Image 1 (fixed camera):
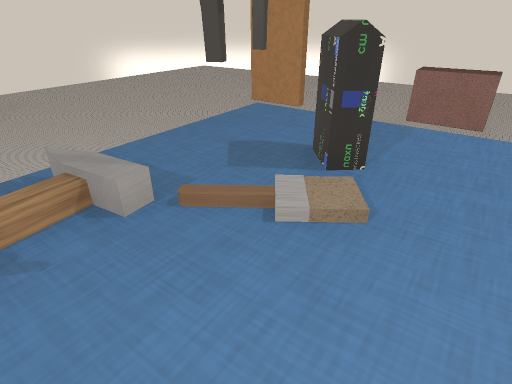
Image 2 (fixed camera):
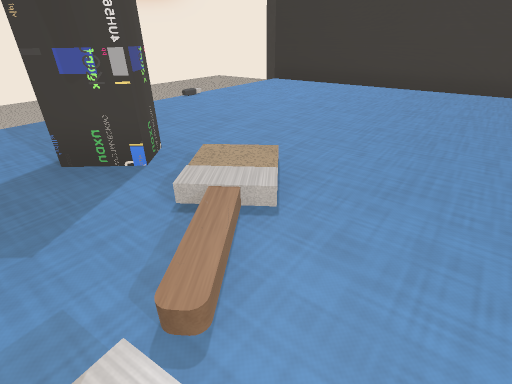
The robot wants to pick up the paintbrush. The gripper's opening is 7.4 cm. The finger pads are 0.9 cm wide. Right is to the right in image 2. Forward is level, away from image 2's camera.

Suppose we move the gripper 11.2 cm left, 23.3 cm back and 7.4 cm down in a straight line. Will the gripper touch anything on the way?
No.
